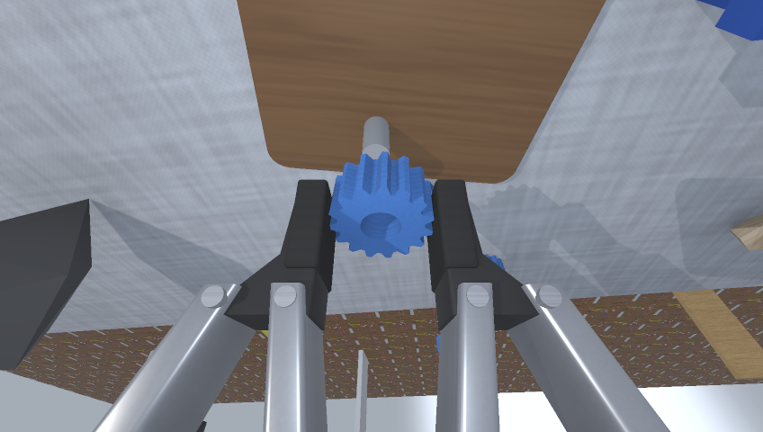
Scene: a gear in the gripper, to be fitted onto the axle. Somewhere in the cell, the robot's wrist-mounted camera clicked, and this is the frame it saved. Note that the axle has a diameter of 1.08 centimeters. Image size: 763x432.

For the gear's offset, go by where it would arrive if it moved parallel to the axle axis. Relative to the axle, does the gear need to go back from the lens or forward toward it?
Back from the lens, 6.8 mm.
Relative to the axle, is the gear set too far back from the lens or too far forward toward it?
Too far forward toward the lens, 6.8 mm.
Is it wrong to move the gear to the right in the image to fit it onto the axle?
Yes
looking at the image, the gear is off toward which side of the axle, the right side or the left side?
the right side
